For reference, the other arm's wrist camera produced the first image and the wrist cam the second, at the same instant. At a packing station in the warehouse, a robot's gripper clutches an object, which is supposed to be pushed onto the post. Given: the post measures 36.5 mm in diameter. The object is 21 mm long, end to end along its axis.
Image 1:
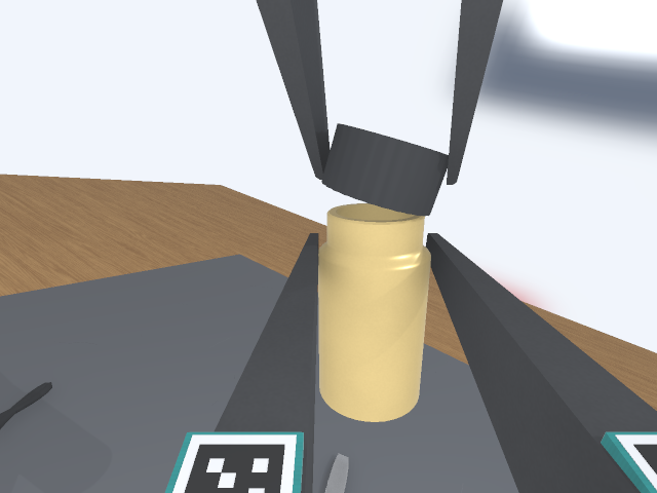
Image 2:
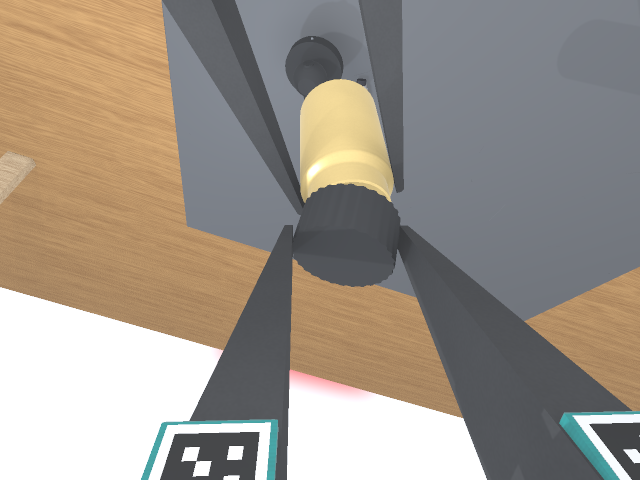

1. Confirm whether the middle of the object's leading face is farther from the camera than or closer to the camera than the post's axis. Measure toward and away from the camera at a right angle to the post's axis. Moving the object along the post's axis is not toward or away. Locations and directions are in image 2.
Closer
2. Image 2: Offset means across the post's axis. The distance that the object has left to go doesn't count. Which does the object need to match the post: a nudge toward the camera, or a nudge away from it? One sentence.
It needs a nudge away from the camera.
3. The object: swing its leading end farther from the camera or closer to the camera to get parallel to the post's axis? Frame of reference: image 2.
Farther
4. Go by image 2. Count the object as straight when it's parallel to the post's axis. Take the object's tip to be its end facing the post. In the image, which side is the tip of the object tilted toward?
Right
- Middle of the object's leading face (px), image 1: [375, 197]
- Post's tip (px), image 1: [375, 211]
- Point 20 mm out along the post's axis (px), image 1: [377, 156]
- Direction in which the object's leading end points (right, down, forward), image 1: [-0.27, 0.92, 0.29]
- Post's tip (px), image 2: [350, 213]
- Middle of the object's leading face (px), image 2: [351, 219]
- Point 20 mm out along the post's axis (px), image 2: [354, 248]
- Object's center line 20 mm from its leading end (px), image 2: [341, 257]
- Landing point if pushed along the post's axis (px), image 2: [349, 209]
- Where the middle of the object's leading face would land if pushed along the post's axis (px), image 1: [374, 212]
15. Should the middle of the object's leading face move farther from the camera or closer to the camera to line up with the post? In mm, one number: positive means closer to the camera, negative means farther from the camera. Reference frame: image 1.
-2.2
